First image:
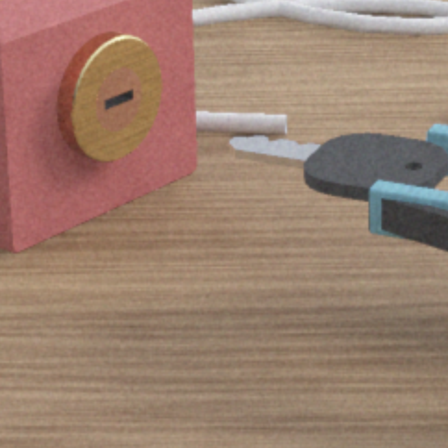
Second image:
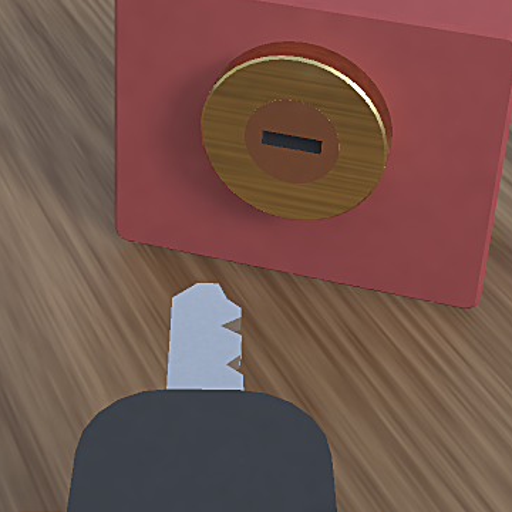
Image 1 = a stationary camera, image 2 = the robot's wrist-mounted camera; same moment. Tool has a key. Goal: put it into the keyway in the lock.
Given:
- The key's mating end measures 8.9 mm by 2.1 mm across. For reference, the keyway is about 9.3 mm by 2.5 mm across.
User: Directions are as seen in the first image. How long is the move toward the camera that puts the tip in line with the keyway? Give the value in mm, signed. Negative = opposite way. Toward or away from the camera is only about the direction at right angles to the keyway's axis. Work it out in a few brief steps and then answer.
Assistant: The first image: tip at [231, 143], keyway at [119, 99]
The second image: tip at [207, 289], keyway at [291, 142]
Let g be the gap along the axis, d the offset away from the first image's camera, and s the offset downward in the first image
s ≈ 2.1 mm
In the first image it looks 26.0 mm out along the axis: 0.75 g + 0.66 d = 26.0
In the second image it looks -2.4 mm across the axis (right is positive): 0.98 d - 0.21 s = -2.4
Solving: g = 36.4 mm, d = -2.0 mm
Answer: -2.0
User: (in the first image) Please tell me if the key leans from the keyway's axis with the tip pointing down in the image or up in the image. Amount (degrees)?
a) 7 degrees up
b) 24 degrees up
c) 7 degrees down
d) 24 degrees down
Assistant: c
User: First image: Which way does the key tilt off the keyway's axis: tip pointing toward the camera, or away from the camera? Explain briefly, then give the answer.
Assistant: If it were straight, the key would be seen about 52° from end-on
It's seen about 66° from end-on
Its back end leans 66 - 52 = 14° away from the camera, so its tip points toward the camera
Answer: toward
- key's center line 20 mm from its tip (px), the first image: [317, 157]
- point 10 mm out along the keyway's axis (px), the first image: [151, 109]
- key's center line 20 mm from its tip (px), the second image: [205, 401]
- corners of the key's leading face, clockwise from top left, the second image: [197, 283], [218, 283], [218, 296], [197, 295]
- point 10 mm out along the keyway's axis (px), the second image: [276, 177]
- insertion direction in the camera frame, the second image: [0.25, -0.44, 0.86]
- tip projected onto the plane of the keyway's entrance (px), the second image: [273, 143]
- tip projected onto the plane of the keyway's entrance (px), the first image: [110, 106]
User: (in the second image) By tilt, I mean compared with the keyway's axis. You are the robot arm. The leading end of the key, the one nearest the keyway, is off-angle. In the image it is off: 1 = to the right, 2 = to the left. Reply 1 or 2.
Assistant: 2
